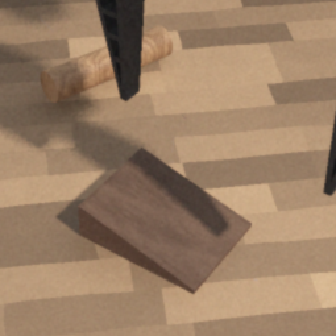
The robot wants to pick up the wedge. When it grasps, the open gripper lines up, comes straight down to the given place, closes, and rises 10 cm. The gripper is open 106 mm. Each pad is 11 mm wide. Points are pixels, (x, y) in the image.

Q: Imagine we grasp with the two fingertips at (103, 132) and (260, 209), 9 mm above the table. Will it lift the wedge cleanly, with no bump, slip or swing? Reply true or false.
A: false
